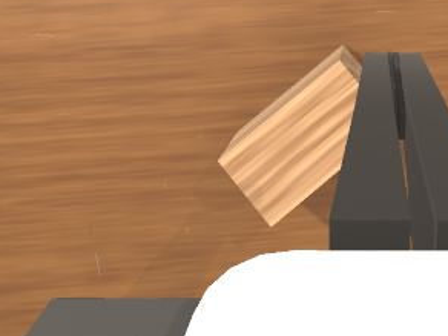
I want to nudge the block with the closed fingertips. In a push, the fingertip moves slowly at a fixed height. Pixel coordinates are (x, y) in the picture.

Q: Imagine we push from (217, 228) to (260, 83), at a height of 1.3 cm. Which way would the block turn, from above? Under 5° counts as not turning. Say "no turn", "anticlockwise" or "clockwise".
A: clockwise

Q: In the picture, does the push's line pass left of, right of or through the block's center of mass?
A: Left of it

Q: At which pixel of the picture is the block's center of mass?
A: (310, 128)
